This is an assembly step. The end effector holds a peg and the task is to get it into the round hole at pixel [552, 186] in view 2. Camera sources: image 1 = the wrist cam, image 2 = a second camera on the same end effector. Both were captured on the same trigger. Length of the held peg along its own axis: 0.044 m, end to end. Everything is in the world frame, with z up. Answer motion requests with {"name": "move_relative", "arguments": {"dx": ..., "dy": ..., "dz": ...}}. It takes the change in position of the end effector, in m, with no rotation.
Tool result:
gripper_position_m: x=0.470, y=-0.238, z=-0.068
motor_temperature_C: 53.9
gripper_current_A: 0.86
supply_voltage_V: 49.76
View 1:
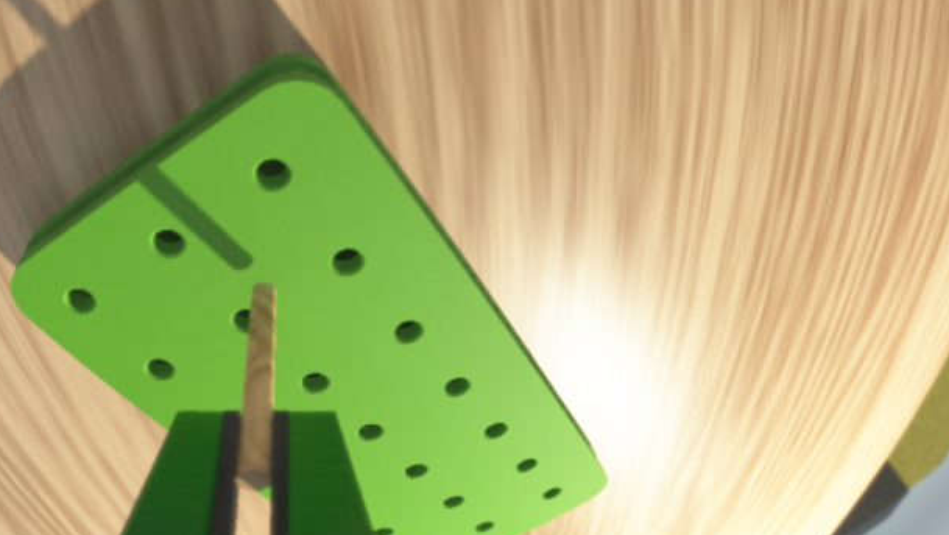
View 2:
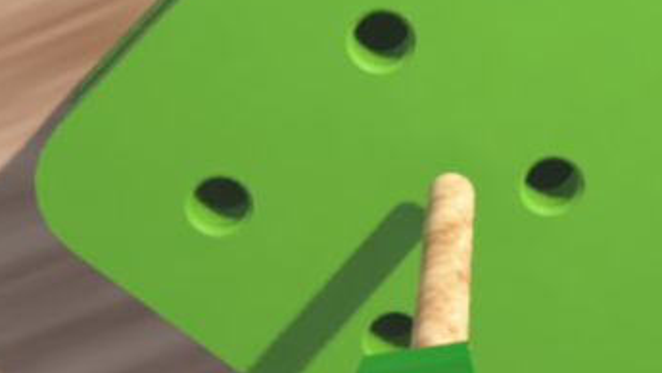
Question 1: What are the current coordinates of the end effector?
x=0.470, y=-0.238, z=-0.068
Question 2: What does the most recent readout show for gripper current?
0.86 A
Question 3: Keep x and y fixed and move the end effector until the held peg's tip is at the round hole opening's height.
{"name": "move_relative", "arguments": {"dx": 0.000, "dy": 0.000, "dz": -0.003}}
